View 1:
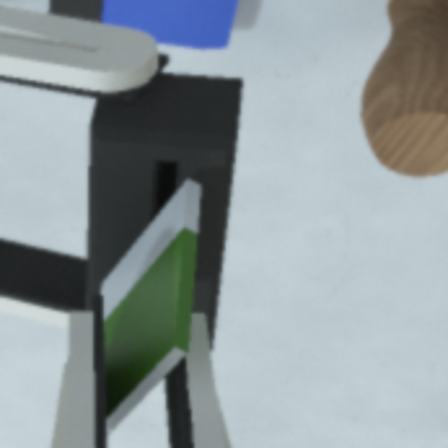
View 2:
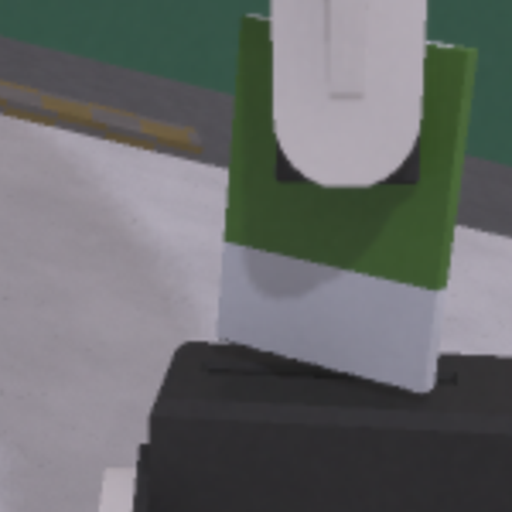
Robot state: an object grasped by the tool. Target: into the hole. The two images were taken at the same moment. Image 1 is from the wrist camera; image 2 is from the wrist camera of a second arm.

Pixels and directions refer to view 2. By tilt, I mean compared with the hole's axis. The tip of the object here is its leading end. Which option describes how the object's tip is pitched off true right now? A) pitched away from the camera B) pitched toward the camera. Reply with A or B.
B
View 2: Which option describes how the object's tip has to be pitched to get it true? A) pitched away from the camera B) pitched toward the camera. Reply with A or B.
A
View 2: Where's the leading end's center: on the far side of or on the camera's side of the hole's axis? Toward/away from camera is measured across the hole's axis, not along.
camera's side
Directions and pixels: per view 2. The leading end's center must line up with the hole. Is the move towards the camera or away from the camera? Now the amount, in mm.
away, 1.8 mm
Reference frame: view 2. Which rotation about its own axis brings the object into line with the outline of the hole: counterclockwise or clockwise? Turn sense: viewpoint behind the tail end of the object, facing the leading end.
counterclockwise
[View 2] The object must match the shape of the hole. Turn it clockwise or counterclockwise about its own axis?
counterclockwise
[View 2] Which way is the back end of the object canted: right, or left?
It's canted right.
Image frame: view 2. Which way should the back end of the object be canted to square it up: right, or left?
It should be canted left.
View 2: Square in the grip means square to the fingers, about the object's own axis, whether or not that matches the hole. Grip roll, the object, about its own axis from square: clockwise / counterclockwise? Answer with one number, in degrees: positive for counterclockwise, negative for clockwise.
-28
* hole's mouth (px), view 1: x=163, y=234
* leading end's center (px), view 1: x=149, y=235
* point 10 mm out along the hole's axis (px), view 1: x=156, y=278
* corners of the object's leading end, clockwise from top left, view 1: x=188, y=177, x=201, y=184, x=114, y=288, x=102, y=282
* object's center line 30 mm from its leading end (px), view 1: x=132, y=390
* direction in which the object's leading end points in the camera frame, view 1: [0.14, -0.73, 0.67]
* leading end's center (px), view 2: x=321, y=363
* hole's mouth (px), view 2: x=328, y=372
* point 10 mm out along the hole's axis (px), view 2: x=332, y=275
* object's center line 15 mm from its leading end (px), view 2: x=336, y=214
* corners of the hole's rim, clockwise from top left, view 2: x=208, y=362, x=450, y=373, x=450, y=382, x=205, y=370
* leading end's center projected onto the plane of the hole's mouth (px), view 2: x=320, y=377
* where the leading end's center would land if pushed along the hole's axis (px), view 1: x=150, y=229
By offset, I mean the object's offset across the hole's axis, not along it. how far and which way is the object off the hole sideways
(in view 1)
1.9 mm left
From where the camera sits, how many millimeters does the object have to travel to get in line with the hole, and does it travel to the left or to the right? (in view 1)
1.9 mm, to the right
